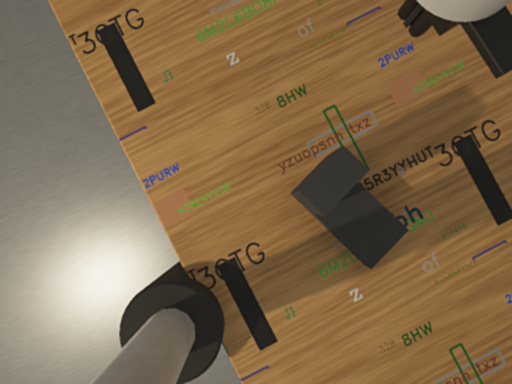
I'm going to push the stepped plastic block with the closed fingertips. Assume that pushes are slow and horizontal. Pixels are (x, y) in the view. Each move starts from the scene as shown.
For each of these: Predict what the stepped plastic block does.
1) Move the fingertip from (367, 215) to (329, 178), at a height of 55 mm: It slides along with almost no turn.
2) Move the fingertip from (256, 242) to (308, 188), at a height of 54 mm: It slides, and turns clockwise by about 10° (seen from above).
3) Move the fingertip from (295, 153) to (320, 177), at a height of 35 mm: It slides along with almost no turn.
